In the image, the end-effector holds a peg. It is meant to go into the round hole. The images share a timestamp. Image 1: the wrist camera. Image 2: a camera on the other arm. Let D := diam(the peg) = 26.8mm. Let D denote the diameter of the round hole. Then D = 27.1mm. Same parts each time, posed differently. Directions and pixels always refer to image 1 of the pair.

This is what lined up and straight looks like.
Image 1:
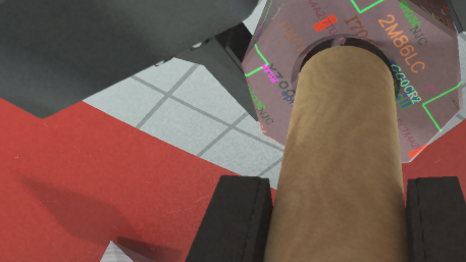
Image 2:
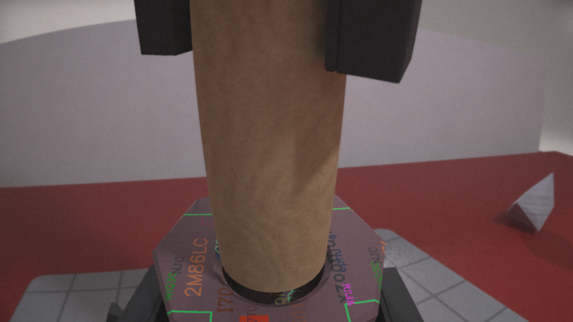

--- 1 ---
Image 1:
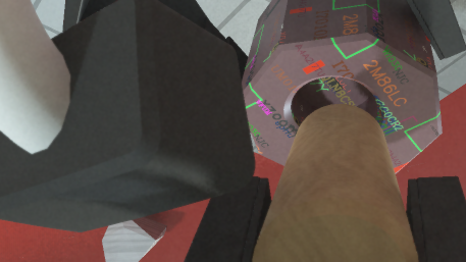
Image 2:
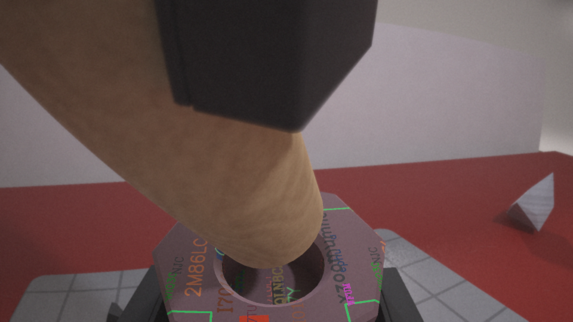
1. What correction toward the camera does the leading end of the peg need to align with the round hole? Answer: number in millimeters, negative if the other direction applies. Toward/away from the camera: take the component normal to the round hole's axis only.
+2.1

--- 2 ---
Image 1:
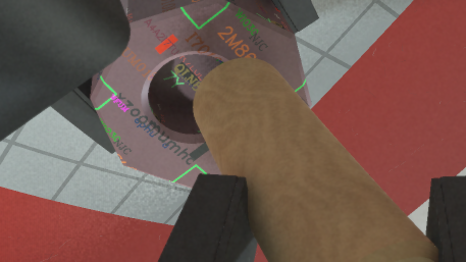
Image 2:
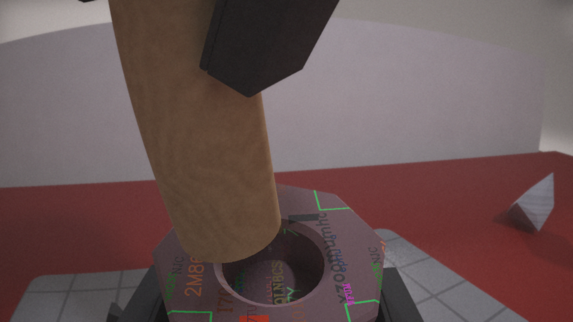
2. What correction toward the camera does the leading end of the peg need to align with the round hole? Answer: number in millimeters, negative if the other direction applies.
-0.2

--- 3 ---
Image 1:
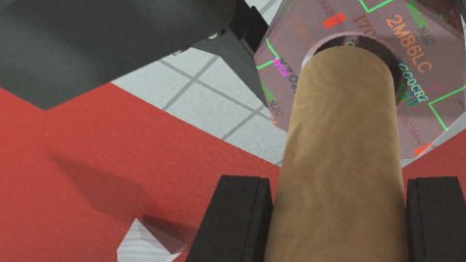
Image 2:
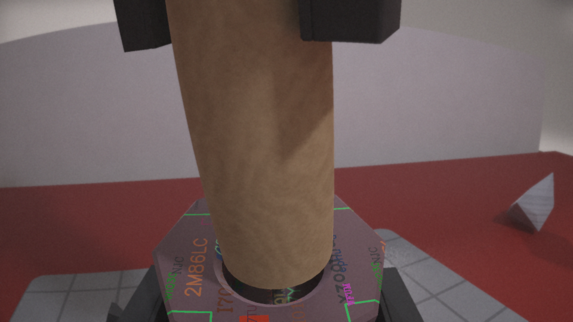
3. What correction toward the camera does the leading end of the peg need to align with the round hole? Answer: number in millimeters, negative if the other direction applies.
-0.6

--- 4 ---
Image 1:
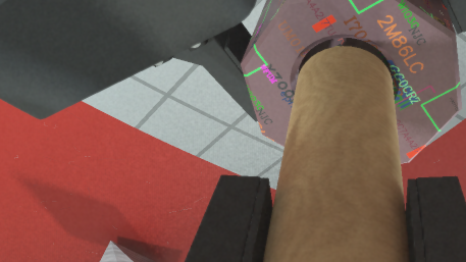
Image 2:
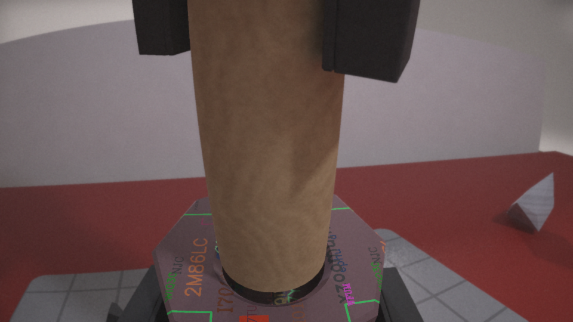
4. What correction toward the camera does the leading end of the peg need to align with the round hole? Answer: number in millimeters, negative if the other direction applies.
0.0

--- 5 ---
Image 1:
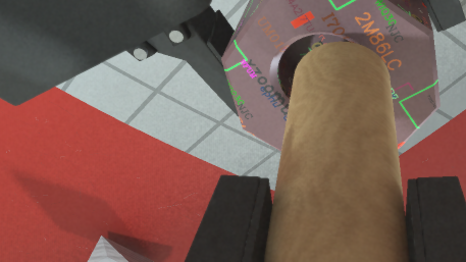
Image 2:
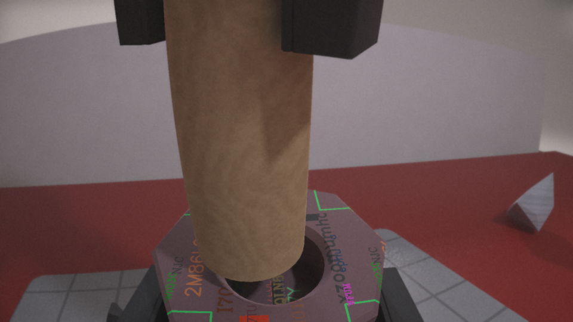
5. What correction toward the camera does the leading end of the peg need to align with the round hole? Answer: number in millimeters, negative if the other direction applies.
-2.2
